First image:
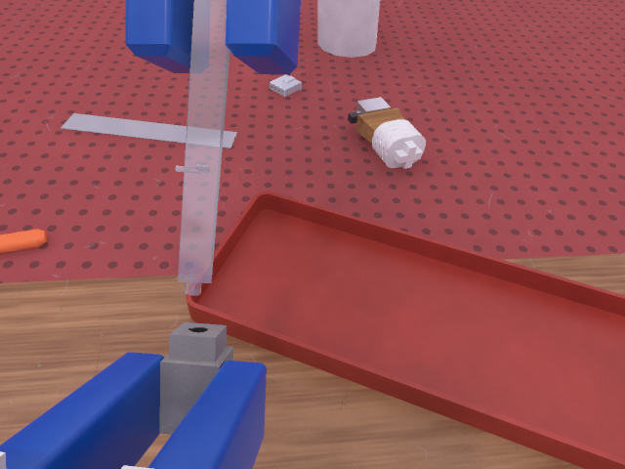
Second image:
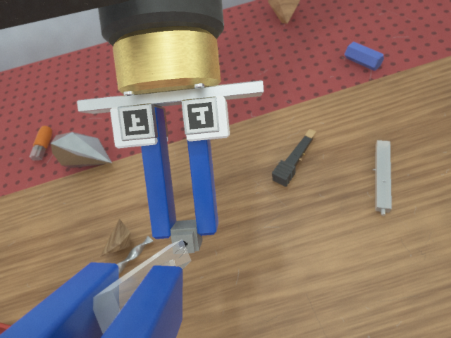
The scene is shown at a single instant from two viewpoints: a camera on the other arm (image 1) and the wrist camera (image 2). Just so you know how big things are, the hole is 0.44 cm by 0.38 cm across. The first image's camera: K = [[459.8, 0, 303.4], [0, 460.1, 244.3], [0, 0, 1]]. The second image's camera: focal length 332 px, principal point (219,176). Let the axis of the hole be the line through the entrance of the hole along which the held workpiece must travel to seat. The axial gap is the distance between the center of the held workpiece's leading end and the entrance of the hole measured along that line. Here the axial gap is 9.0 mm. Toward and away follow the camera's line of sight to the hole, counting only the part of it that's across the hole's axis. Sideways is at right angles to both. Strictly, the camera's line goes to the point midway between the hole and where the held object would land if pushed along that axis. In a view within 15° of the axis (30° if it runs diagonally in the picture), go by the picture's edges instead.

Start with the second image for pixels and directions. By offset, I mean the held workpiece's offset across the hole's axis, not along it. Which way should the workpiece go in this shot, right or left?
It should go left.
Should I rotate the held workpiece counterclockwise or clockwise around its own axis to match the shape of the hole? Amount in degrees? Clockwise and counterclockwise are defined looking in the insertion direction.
19.0° clockwise
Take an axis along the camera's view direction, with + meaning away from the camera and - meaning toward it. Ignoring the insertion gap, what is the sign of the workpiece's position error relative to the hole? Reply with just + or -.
-
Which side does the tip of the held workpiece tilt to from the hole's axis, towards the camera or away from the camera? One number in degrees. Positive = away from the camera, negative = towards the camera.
+3.6
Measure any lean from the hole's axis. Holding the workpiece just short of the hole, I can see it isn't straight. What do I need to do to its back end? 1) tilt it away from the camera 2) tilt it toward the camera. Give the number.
1
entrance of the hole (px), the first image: (199,329)
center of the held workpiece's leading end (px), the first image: (193,293)
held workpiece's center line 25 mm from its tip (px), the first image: (200,189)
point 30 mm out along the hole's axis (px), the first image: (201,205)
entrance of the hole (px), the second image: (182,244)
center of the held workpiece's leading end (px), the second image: (182,250)
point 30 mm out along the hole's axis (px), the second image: (170,268)
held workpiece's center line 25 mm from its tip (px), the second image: (165,264)
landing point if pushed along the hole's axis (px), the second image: (185,244)
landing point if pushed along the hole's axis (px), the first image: (192,329)
